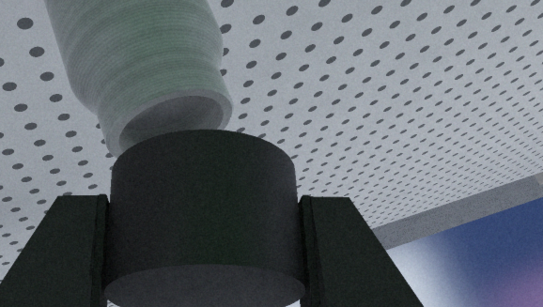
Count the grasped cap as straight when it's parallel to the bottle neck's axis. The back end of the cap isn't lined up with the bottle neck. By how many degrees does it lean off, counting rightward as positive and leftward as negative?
-18°
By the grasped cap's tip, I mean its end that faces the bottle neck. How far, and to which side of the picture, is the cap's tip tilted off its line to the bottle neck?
18° to the right
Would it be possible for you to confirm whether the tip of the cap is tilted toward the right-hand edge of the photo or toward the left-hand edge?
It is tilted toward the right-hand edge.
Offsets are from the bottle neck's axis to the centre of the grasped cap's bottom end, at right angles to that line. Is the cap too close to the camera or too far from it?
Too close
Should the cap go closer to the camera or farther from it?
Farther
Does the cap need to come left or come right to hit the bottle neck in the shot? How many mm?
Left, 2.7 mm
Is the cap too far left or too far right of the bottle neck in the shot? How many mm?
Right, 2.7 mm
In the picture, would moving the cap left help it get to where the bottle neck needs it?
Yes
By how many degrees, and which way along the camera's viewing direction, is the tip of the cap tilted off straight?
6° away from the camera
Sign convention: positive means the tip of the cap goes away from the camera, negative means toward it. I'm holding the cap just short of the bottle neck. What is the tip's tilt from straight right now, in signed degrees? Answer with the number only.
6
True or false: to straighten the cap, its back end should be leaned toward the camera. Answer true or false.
false
